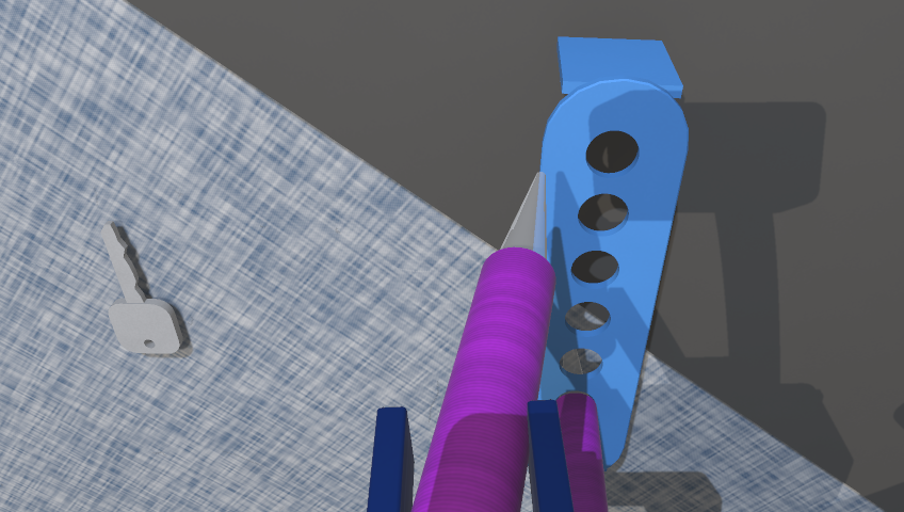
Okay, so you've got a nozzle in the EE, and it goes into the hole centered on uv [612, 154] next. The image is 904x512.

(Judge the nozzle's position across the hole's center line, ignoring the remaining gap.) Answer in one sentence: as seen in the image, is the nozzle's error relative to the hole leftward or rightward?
Its error is leftward.
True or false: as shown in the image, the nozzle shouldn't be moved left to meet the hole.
True
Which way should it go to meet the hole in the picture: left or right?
Right
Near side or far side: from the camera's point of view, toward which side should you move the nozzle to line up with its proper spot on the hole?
Far side
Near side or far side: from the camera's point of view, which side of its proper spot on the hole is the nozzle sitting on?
Near side
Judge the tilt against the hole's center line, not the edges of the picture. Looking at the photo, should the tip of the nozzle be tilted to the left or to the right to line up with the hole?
To the left.
